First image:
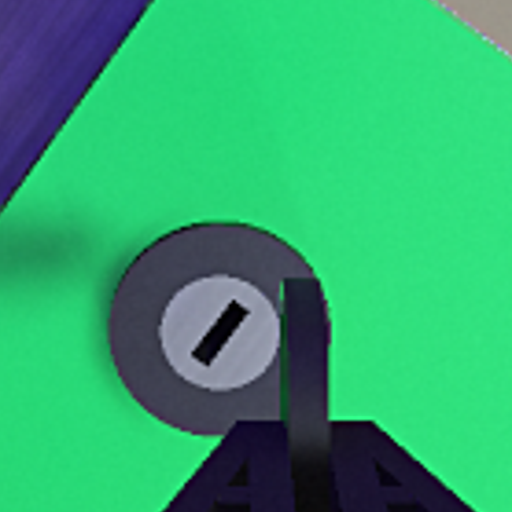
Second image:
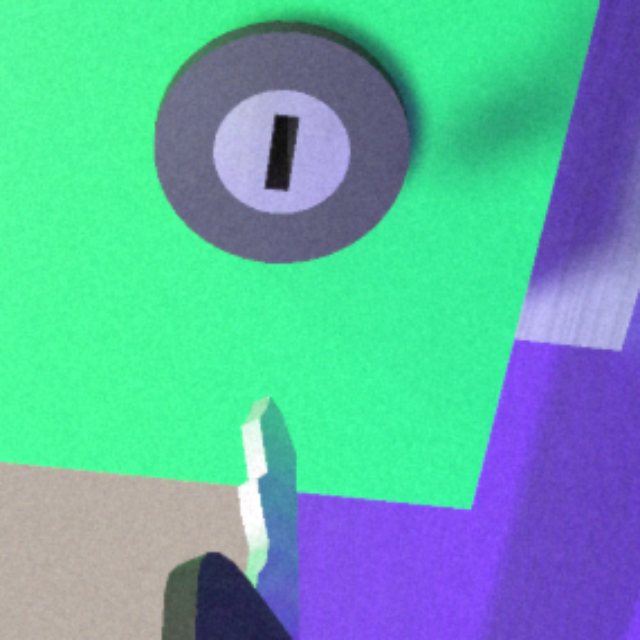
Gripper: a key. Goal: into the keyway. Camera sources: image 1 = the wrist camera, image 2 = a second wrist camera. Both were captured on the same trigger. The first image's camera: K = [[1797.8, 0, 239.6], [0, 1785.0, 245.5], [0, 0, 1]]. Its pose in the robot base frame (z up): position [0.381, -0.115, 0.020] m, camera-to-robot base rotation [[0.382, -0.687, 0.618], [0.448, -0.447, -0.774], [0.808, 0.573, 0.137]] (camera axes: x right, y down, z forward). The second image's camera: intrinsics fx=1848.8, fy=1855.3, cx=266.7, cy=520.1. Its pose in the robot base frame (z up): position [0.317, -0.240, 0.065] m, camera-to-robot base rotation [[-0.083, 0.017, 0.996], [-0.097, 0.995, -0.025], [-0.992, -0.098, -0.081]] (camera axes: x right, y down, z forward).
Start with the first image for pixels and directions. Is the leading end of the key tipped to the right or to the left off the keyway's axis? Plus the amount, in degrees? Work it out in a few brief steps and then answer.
Leading end at (287, 312)
50 mm back along its center line: (305, 497)
If it were straight, that would be at (305, 497)
The difference has a component of 0.0 px to the right
At about 13.83 px/mm, that's 0.0 / 13.83 = 0.0 mm
Its back end leans asin(0.0 / 50) = 0° that way
Answer: 0°
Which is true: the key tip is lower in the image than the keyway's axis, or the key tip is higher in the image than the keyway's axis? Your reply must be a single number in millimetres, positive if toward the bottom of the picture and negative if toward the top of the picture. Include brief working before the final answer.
Leading end at (287, 312), keyway at (220, 333)
Gap along the axis ≈ 26.6 mm
Pushed straight in, it lands at (281, 250)
Its miss has a component of 83.0 px toward the top of the picture
Scale that way ≈ 8.39 px/mm
Offset = 83.0 / 8.39 = 9.9 mm
Answer: -9.9
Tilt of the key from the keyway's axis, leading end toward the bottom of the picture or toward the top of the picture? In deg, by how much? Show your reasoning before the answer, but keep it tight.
Leading end at (287, 312)
50 mm back along its center line: (305, 497)
If it were straight, that would be at (305, 497)
The difference has a component of 0.0 px toward the bottom of the picture
At about 12.91 px/mm, that's 0.0 / 12.91 = 0.0 mm
Its back end leans asin(0.0 / 50) = 0° that way
Answer: 0°
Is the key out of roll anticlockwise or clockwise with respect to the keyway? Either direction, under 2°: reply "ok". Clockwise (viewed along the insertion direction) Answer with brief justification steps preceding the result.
Across its leading end, its midline runs from (278, 312) to (296, 312)
Matched to the keyway, that would run from (280, 307) to (294, 317)
So it's rolled about 36° anticlockwise
Answer: anticlockwise
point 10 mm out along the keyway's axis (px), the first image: (219, 358)
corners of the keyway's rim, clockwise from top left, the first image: (232, 298), (250, 311), (207, 367), (189, 355)
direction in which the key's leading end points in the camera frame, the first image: [0.00, -0.23, 0.97]
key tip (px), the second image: (267, 408)
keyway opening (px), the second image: (281, 153)
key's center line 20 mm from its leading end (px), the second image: (267, 547)
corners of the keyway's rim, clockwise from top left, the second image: (274, 113), (300, 116), (288, 191), (264, 188)
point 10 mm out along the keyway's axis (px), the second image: (282, 203)
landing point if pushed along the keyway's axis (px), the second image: (267, 257)
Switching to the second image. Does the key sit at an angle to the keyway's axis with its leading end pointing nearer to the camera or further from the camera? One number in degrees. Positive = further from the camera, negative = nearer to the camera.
0
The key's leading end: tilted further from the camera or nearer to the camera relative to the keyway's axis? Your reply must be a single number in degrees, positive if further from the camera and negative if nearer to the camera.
0
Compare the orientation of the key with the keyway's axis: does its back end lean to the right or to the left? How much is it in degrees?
0°
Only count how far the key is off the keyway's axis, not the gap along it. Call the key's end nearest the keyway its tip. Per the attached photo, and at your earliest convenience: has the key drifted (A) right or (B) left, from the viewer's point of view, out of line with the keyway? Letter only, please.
B
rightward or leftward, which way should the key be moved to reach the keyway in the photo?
rightward
